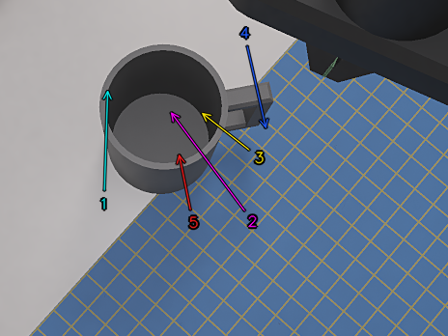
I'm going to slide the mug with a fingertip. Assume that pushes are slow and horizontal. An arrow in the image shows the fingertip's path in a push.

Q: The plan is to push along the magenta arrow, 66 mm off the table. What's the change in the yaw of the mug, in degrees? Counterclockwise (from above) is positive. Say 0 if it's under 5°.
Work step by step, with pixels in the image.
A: The push goes from (244, 210) to (171, 113).
In the image, it goes mostly up.
The center of mass is at (171, 125). Projected to the push's height, it's at (173, 116).
The push's line passes through the center of mass.
Pushing up, through the center of mass, slides it with almost no turn.
Answer: 0
